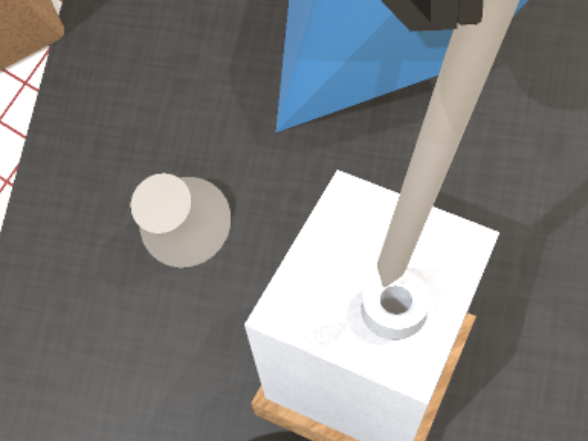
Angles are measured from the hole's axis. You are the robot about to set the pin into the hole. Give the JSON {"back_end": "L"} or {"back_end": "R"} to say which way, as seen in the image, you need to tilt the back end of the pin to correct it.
{"back_end": "L"}
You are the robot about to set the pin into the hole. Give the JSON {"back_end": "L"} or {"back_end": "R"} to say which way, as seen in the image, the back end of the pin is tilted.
{"back_end": "R"}
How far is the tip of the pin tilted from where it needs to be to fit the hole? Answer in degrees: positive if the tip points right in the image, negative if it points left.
-5.8°
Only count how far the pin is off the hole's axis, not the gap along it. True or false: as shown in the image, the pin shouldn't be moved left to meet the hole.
True
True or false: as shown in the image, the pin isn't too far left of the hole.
False
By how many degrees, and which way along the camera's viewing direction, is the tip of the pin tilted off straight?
2.0° away from the camera
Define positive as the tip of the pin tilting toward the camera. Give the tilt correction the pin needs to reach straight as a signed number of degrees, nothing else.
2.0
